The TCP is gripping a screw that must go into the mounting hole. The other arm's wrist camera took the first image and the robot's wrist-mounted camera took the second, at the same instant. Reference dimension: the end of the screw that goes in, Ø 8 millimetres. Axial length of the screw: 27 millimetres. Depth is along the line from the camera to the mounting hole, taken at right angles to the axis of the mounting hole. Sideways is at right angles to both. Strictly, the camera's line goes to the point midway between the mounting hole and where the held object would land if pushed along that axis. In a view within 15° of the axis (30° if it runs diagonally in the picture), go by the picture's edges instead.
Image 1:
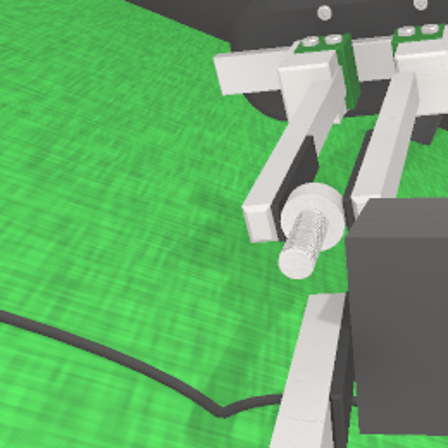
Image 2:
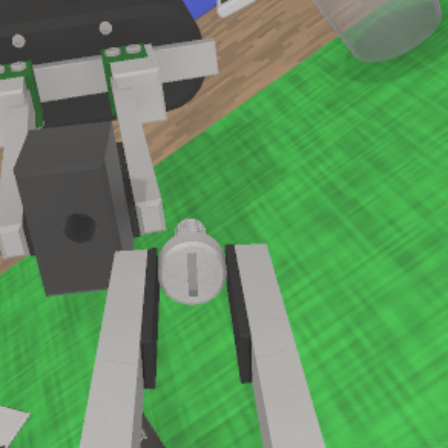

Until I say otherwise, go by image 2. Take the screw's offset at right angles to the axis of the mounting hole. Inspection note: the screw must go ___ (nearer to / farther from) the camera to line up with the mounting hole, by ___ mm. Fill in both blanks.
Farther from, 6.7 mm
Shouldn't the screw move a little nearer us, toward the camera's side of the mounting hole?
No
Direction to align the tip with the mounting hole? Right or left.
left
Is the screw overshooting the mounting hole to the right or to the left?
right
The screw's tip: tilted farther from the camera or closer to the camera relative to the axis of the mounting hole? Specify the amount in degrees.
farther, 10°
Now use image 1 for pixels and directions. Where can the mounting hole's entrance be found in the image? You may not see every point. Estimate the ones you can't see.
(421,279)
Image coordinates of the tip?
(295,264)
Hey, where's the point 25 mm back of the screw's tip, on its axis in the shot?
(316,213)
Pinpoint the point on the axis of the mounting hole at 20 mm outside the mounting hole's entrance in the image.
(432,247)
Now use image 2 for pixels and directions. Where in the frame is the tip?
(190,232)
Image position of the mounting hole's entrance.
(79,228)
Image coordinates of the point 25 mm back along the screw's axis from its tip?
(192,271)
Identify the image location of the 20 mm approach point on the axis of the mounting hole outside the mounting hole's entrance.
(71,270)
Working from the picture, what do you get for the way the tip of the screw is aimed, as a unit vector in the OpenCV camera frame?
[-0.07, -0.35, 0.93]
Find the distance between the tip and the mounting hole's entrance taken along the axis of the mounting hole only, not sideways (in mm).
8.5 mm
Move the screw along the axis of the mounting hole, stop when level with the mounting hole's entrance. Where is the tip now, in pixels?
(190,216)
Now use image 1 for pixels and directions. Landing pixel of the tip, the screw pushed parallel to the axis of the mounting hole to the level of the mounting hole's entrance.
(285,278)
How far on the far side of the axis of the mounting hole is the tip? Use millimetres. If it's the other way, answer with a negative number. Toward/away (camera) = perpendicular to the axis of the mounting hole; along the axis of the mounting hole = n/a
14.3
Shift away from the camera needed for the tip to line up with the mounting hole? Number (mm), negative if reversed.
-14.3
